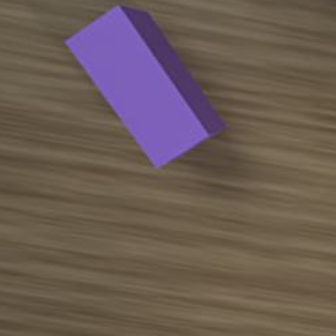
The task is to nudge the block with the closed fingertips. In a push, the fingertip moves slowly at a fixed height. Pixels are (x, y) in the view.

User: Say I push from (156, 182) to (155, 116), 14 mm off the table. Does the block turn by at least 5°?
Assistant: Yes.
